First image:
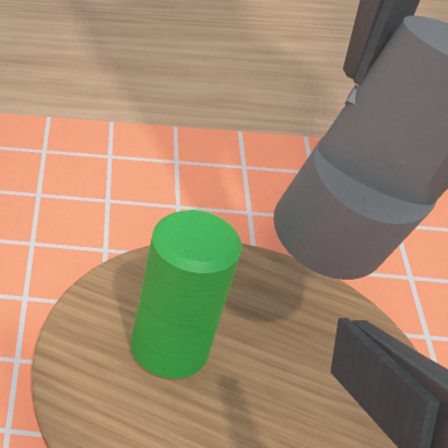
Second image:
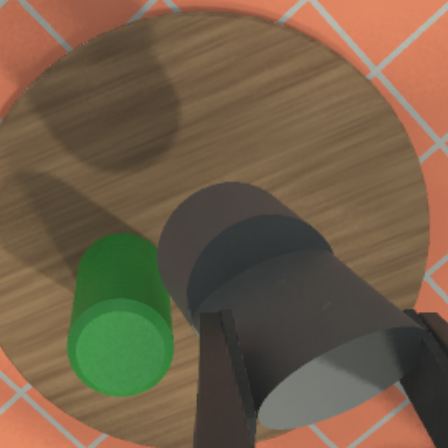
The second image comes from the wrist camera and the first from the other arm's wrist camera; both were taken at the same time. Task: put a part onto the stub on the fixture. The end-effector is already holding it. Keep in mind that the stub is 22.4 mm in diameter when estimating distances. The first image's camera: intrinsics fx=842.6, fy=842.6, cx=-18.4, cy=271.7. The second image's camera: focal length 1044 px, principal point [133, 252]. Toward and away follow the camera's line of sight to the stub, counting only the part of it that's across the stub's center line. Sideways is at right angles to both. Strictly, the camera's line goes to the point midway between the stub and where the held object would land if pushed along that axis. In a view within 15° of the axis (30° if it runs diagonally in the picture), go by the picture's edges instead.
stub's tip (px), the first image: [198, 234]
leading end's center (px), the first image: [328, 231]
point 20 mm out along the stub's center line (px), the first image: [213, 174]
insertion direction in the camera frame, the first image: [0.01, 0.68, 0.74]
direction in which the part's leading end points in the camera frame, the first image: [-0.12, 0.54, 0.83]
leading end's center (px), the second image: [226, 251]
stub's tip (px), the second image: [120, 352]
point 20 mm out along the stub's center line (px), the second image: [119, 396]
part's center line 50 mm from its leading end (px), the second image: [321, 353]
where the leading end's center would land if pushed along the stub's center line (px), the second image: [225, 246]
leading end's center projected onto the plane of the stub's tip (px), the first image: [325, 240]
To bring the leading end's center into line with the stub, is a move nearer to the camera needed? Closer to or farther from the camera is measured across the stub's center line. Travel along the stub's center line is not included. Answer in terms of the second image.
no
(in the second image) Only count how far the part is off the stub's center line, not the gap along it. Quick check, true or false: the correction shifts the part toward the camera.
False
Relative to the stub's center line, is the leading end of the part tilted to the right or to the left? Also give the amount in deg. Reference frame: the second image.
left, 12.0°
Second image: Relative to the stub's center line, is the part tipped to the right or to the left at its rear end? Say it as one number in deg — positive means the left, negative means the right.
-12.0
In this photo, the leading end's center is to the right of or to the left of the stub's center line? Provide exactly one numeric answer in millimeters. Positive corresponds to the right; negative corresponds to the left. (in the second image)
+23
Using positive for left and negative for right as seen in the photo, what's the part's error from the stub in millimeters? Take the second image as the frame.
-23 mm
